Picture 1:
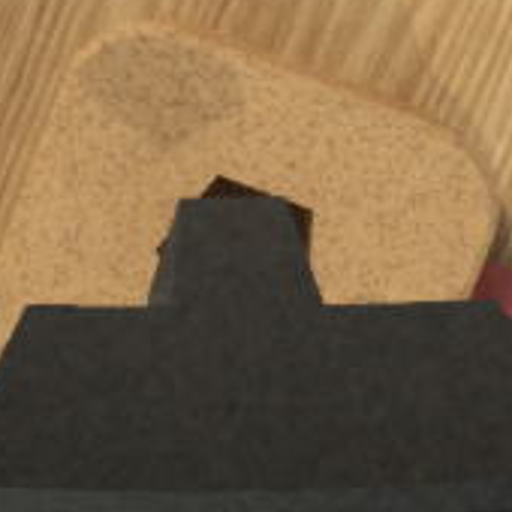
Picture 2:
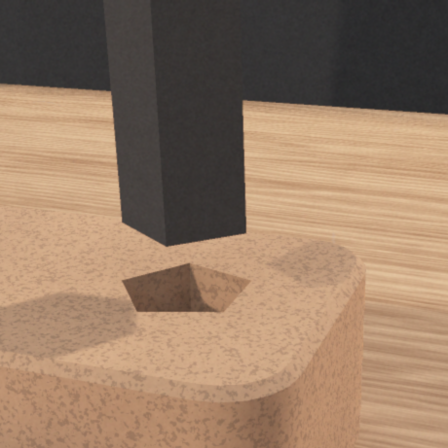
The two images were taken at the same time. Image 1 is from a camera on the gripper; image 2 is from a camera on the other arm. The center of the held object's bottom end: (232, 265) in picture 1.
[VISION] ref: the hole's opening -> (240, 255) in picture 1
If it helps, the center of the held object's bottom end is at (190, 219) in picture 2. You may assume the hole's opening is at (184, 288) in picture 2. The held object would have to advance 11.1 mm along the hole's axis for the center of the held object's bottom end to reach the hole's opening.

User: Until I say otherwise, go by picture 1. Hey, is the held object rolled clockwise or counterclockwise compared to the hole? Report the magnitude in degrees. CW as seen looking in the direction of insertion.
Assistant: Counterclockwise, 21°
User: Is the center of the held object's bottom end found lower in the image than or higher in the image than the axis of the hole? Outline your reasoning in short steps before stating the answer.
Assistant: Tip at (232, 265), hole at (240, 255)
Gap along the axis ≈ 11.1 mm
Pushed straight in, it lands at (235, 247)
Its miss has a component of 8.5 px up in the image
Scale that way ≈ 7.61 px/mm
Offset = 8.5 / 7.61 = 1.1 mm
Answer: Higher
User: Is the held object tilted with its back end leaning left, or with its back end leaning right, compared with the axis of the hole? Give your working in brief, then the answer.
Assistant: Tip at (232, 265)
50 mm back along its center line: (249, 411)
If it were straight, that would be at (213, 399)
The difference has a component of 35.7 px right
At about 12.64 px/mm, that's 35.7 / 12.64 = 2.8 mm
Its back end leans asin(2.8 / 50) = 3° that way, so its tip points left
Answer: Right
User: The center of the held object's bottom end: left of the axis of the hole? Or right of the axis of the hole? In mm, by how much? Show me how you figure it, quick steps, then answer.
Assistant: Tip at (232, 265), hole at (240, 255)
Gap along the axis ≈ 11.1 mm
Pushed straight in, it lands at (235, 247)
Its miss has a component of 5.6 px left
Scale that way ≈ 7.91 px/mm
Offset = 5.6 / 7.91 = 0.7 mm
Answer: Left, 0.7 mm
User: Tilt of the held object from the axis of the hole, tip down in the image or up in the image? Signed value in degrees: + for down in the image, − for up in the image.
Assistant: -1
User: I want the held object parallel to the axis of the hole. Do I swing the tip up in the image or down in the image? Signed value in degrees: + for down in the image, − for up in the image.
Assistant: 1
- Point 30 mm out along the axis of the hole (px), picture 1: (234, 315)
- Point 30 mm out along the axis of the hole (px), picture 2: (178, 98)
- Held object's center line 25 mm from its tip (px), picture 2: (181, 57)
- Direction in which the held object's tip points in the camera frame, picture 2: [0.05, 0.91, 0.41]
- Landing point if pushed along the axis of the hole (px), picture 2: (191, 286)
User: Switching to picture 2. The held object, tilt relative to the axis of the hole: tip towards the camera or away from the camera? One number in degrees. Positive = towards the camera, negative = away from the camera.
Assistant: -3
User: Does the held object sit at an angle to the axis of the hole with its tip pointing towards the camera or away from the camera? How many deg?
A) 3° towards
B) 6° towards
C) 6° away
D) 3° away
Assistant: D
